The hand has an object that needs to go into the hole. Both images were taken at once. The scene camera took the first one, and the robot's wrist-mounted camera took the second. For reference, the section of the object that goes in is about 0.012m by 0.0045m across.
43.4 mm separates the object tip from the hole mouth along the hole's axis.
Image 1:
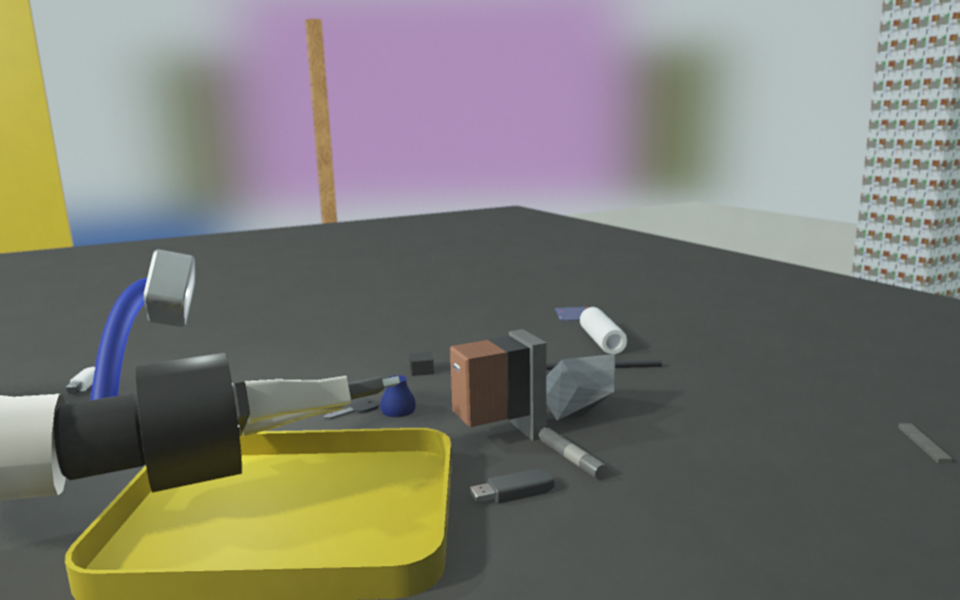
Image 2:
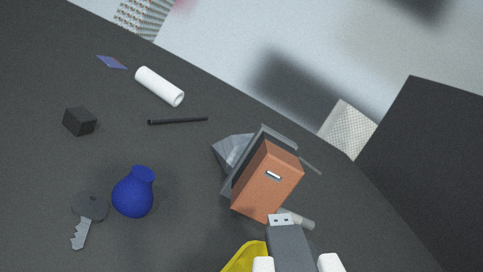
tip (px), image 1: x=396, y=381
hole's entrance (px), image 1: x=456, y=367
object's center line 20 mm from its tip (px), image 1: x=368, y=387
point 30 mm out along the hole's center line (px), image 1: x=415, y=374
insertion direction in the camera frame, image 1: [0.91, -0.13, 0.39]
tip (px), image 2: x=278, y=216
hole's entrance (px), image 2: x=273, y=176
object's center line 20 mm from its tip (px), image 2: x=286, y=242
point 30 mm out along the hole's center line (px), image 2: x=277, y=200
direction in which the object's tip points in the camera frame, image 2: [-0.07, -0.36, 0.93]
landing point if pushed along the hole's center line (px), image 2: x=271, y=178
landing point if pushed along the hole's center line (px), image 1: x=456, y=370
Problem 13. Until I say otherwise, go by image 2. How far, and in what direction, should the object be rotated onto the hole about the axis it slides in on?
30.0 degrees clockwise
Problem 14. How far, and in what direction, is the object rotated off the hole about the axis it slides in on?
30.0 degrees counterclockwise
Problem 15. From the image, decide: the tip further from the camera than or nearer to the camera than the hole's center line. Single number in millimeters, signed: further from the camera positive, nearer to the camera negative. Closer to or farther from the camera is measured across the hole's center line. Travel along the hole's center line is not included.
+1.7
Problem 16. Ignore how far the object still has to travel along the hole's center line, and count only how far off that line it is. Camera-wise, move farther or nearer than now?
Nearer
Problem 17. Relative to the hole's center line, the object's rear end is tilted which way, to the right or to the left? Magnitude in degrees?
4.0° right
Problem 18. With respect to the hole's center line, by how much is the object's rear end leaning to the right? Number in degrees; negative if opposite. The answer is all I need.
+4.0
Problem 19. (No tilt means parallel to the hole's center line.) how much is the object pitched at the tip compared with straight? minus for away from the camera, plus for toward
+3.8°
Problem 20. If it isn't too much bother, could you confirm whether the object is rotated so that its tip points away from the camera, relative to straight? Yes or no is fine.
No
